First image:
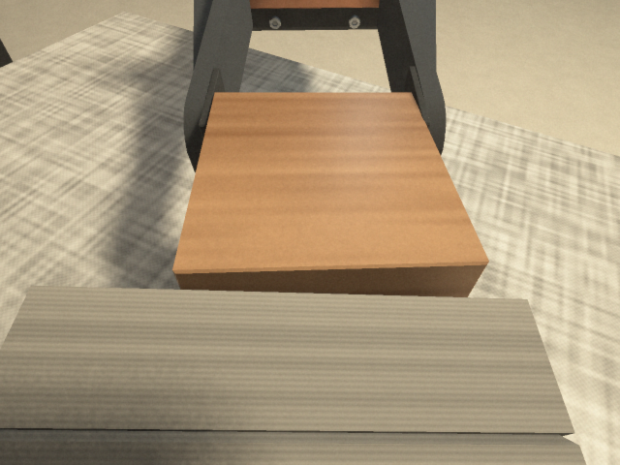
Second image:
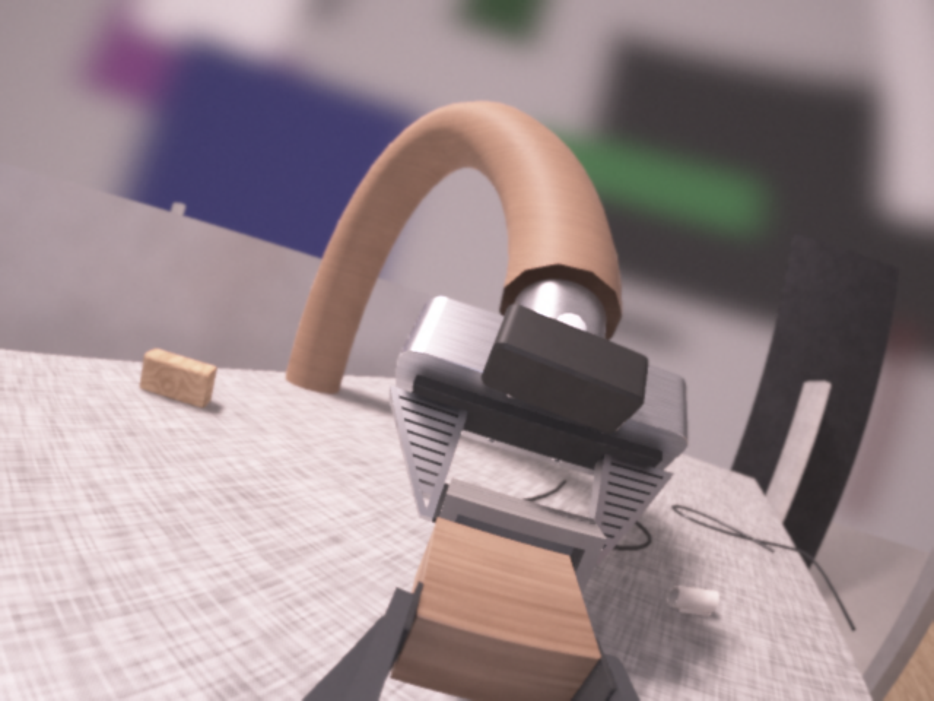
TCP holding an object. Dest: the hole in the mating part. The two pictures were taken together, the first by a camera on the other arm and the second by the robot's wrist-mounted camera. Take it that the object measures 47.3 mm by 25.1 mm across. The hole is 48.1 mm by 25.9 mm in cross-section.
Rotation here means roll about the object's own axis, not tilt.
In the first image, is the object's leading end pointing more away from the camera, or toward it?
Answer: toward
